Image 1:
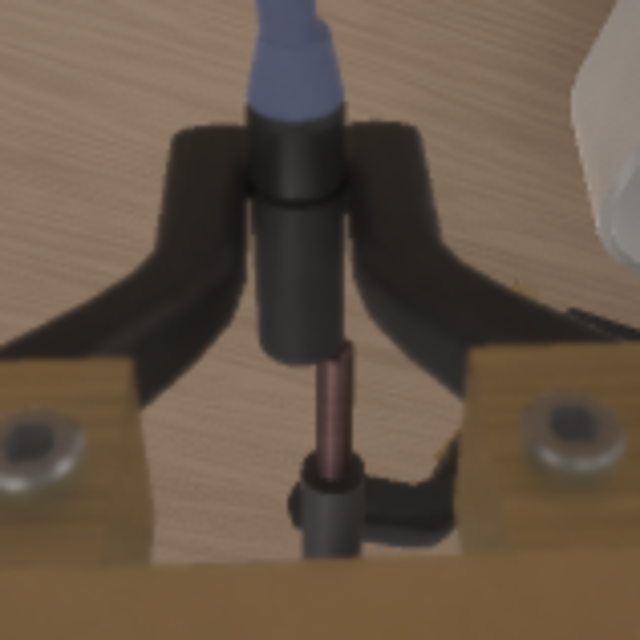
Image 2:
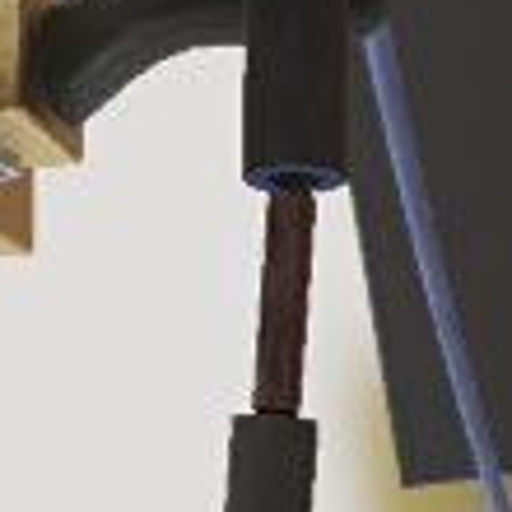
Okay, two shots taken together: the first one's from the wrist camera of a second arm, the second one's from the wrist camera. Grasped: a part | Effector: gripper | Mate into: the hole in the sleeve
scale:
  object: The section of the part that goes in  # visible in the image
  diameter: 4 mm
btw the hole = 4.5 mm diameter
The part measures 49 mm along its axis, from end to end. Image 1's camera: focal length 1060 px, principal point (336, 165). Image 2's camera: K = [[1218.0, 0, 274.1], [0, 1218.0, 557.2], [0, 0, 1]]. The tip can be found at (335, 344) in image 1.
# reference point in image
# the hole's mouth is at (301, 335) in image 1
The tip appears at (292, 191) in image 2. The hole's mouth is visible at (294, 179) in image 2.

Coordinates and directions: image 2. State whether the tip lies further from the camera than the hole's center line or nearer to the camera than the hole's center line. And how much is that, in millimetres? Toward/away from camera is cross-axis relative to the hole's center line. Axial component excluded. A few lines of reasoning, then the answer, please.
Image 2: tip at (292, 191), hole at (294, 179)
Image 1: tip at (335, 344), hole at (301, 335)
Let g be the gap along the axis, d the offset away from image 2's camera, and s the offset to the right in image 2
s ≈ -0.1 mm
In image 2 it looks 0.9 mm out along the axis: 0.96 g + 0.29 d = 0.9
In image 1 it looks 3.5 mm across the axis (right is positive): -0.98 d - 0.19 s = 3.5
Solving: g = 2.0 mm, d = -3.6 mm
Final answer: nearer, 3.6 mm

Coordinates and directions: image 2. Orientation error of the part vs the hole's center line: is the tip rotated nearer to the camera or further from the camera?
nearer
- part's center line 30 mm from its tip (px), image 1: (331, 542)
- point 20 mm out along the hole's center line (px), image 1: (304, 466)
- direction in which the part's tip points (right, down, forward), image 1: [0.02, -0.85, -0.52]
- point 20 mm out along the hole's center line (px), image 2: (291, 423)
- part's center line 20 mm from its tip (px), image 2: (273, 443)
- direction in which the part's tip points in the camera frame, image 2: [0.08, -1.00, -0.04]
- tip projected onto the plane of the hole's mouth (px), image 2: (293, 166)
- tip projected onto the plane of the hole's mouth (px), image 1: (335, 330)
